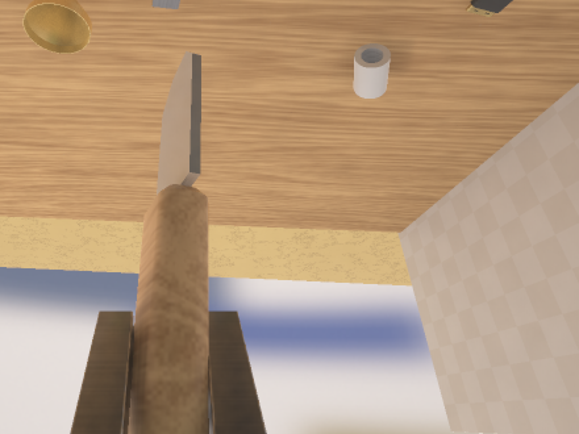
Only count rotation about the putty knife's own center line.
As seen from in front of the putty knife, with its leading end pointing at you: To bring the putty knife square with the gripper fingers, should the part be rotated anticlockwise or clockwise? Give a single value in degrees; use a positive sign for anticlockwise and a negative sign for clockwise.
-16
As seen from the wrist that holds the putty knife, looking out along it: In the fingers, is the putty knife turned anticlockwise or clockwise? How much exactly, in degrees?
clockwise, 16°
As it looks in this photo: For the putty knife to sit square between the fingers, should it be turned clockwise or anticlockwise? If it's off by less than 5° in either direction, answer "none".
anticlockwise
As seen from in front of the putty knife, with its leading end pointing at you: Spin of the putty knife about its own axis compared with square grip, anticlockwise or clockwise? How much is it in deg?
anticlockwise, 16°
